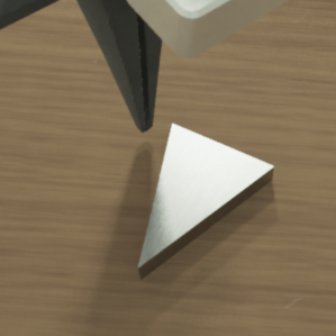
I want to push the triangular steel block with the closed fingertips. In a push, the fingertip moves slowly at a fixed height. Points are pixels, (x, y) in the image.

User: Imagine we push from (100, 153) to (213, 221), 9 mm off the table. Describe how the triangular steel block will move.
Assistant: It slides, and turns counterclockwise by about 40° (seen from above).
